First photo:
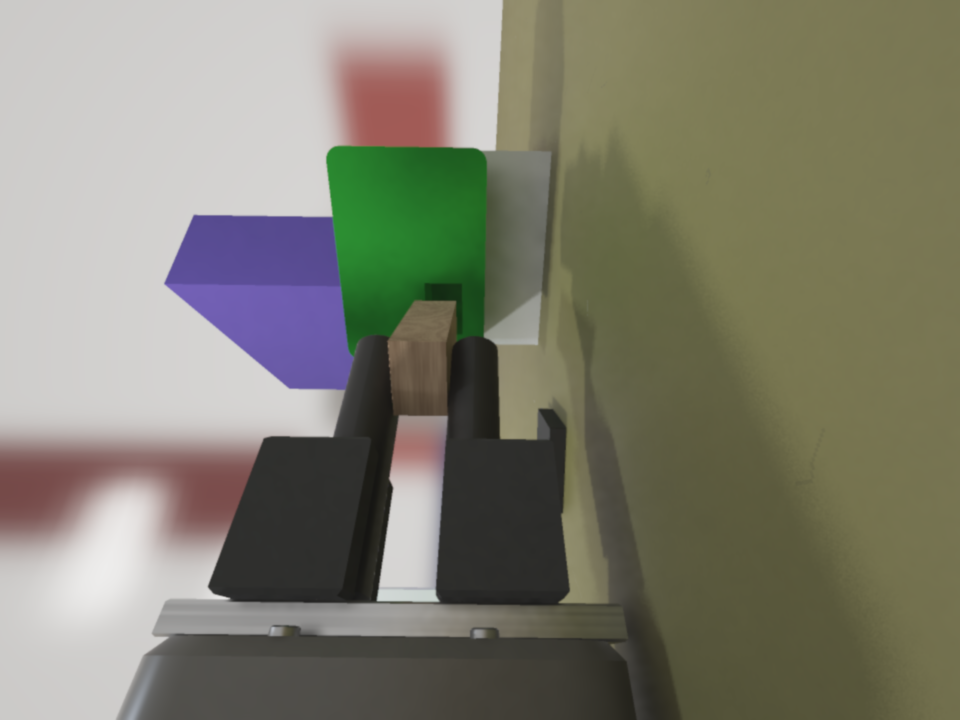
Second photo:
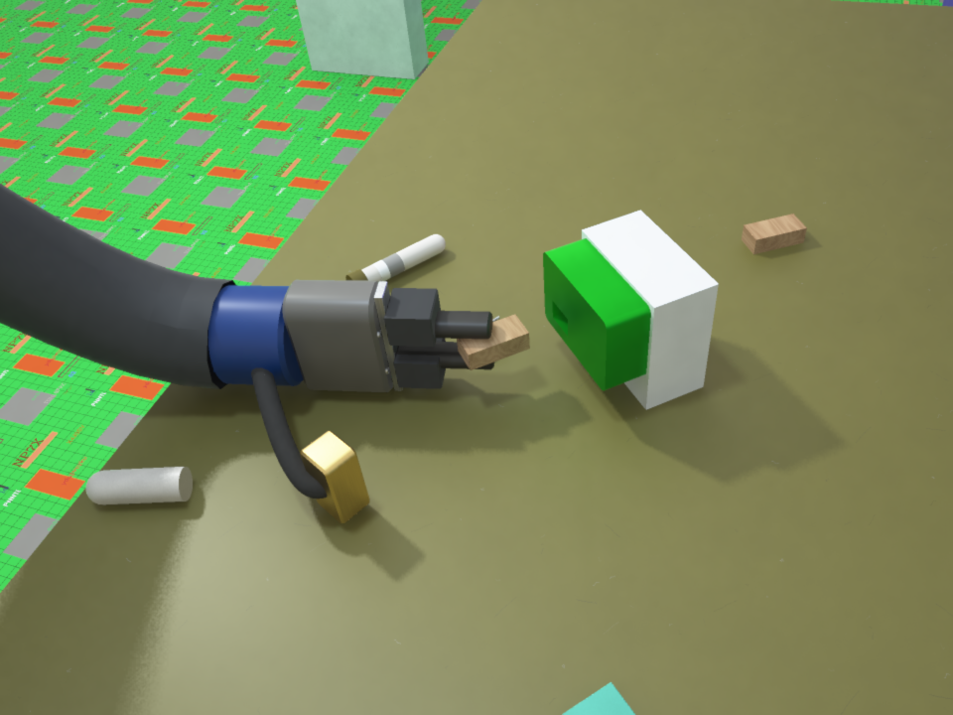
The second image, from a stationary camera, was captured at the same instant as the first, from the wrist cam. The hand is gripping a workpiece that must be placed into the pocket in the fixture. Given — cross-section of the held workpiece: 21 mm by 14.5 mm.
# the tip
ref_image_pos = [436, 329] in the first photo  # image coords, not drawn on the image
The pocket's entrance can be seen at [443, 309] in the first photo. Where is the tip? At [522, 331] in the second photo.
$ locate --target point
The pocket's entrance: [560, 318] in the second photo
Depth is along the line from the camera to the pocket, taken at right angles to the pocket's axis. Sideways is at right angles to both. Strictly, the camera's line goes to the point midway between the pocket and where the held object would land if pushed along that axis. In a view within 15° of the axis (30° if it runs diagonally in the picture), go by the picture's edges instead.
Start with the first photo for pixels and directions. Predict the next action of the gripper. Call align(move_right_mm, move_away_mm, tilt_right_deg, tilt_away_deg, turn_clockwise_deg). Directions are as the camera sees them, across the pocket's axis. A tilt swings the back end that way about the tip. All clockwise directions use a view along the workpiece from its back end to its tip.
align(0.2, -0.3, 0, 0, 0)
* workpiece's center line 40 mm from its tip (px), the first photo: [420, 374]
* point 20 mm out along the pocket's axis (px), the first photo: [439, 322]
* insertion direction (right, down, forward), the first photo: [0.00, -0.37, 0.93]
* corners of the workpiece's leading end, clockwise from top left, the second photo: [515, 314], [529, 332], [530, 348], [516, 329]
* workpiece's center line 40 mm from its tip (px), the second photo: [468, 351]
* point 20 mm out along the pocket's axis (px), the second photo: [533, 327]
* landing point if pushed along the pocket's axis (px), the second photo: [559, 317]
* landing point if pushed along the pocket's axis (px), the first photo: [443, 310]
